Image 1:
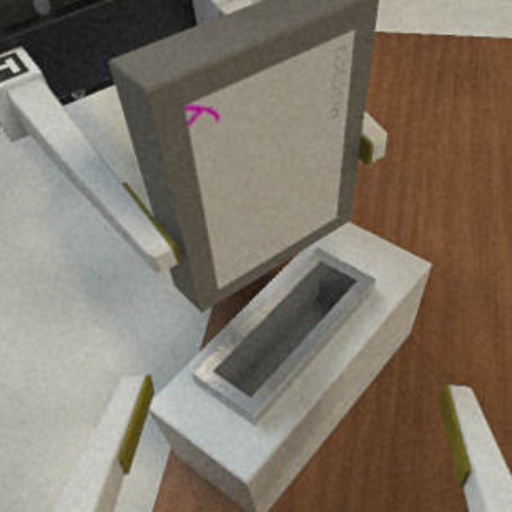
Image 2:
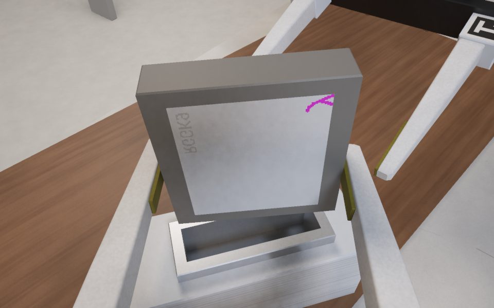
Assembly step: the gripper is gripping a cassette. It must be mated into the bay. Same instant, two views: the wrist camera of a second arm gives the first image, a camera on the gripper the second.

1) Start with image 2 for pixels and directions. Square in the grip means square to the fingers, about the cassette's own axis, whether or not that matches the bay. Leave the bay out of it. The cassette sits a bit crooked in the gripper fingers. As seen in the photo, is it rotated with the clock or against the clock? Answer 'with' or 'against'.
against
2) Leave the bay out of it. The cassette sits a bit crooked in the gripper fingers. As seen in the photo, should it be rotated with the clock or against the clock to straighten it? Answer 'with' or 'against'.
with
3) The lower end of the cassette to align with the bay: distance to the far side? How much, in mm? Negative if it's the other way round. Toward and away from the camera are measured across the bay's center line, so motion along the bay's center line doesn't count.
6.9
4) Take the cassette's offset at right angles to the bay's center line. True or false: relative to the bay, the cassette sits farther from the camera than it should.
False
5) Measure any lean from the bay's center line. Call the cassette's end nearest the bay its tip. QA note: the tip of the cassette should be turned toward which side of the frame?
Left
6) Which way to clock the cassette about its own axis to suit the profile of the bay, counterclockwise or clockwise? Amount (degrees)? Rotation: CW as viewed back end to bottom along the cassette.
counterclockwise, 12 deg
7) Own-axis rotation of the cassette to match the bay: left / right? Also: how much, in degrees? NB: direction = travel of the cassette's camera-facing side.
right, 12 deg
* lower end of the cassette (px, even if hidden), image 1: (266, 252)
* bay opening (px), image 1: (288, 323)
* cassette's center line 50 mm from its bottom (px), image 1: (255, 65)
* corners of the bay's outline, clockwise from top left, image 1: (320, 260), (357, 280), (250, 398), (212, 371)
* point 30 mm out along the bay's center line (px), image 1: (284, 259)
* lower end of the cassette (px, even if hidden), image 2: (255, 203)
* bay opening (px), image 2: (250, 228)
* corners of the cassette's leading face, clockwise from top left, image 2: (181, 196), (326, 183), (333, 210), (180, 223)
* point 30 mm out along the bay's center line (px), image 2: (251, 184)
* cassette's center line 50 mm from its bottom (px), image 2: (249, 93)
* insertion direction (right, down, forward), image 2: [0.00, 0.69, 0.72]
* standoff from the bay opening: 28.1 mm
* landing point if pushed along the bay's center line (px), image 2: (254, 243)
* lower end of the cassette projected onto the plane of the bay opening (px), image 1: (272, 313)
